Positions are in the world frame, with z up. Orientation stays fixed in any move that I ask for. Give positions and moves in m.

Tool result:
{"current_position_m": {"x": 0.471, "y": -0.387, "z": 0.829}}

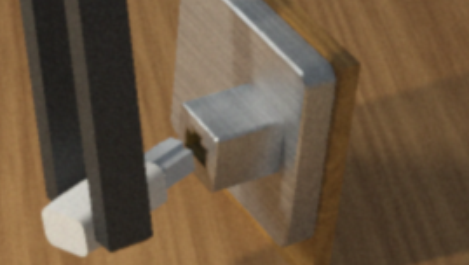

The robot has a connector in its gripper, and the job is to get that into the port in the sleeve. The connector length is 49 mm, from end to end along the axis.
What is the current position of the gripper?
{"x": 0.471, "y": -0.387, "z": 0.829}
